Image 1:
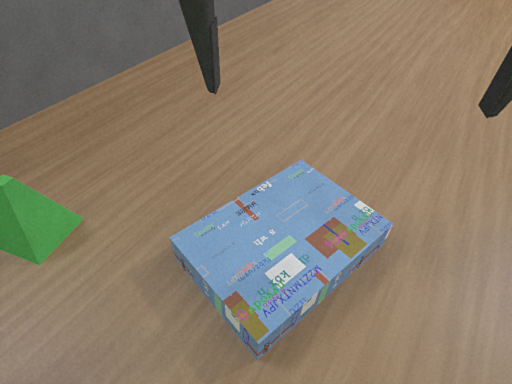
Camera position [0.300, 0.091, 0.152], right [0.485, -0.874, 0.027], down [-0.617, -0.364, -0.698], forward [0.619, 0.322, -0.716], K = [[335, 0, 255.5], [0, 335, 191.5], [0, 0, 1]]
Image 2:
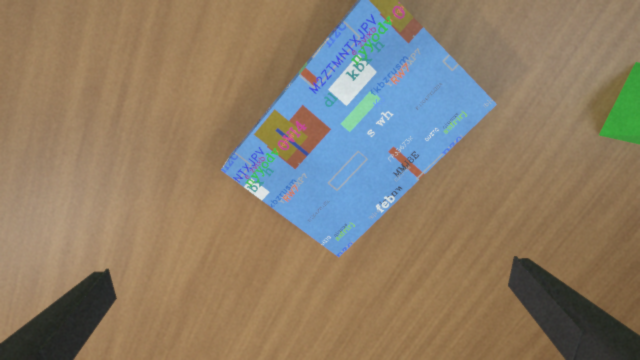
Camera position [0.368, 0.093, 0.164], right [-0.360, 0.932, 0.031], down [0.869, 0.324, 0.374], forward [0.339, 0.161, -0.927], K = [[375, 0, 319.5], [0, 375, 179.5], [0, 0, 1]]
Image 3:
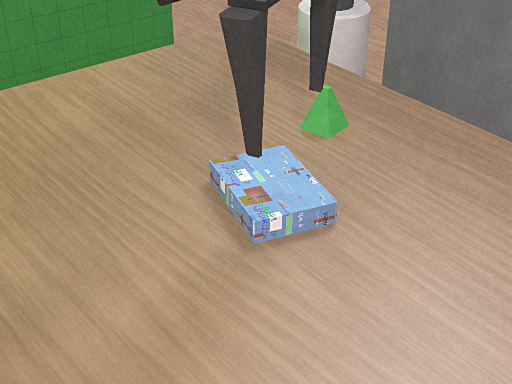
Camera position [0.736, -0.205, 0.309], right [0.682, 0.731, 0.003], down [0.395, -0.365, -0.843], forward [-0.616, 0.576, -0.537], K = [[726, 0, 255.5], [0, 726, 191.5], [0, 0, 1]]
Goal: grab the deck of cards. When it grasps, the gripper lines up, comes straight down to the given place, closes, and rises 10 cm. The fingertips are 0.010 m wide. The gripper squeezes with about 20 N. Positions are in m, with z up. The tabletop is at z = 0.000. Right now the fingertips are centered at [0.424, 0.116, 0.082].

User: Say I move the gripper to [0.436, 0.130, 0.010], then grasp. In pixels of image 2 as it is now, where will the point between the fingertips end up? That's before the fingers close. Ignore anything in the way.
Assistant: [329, 208]

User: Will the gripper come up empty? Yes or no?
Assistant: Yes

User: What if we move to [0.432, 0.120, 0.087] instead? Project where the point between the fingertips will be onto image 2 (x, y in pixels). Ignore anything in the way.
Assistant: [319, 315]

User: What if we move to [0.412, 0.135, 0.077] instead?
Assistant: [394, 250]
